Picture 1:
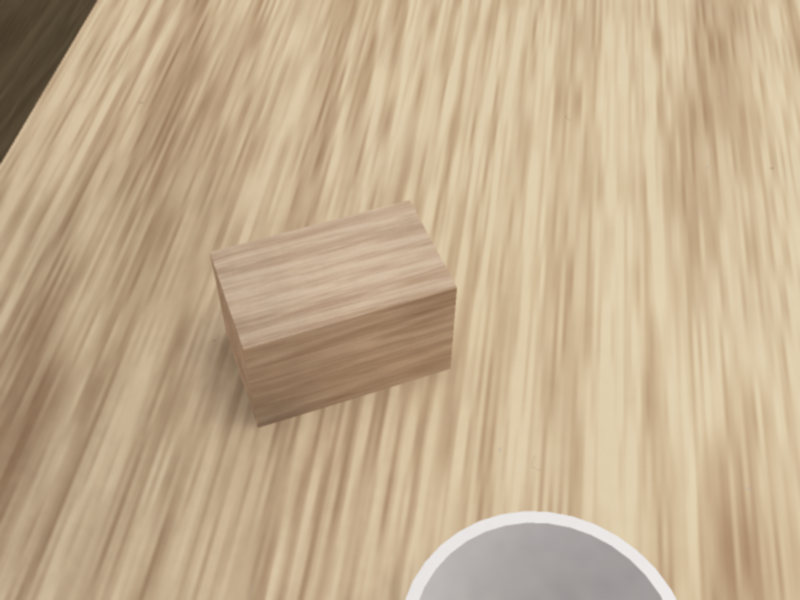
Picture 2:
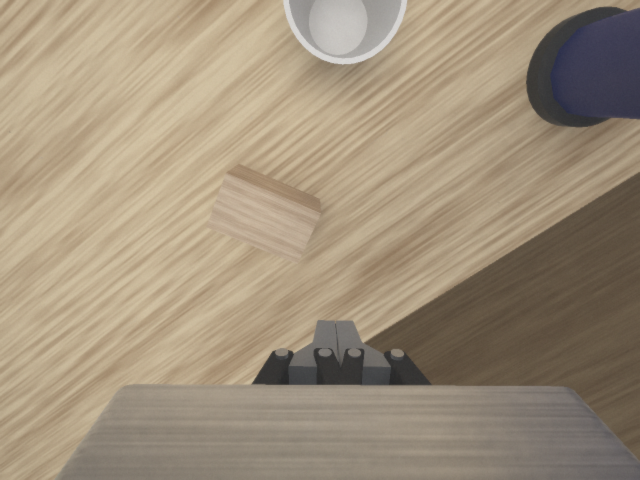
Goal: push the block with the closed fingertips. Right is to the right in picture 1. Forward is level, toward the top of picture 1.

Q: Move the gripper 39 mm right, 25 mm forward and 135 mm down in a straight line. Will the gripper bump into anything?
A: No.
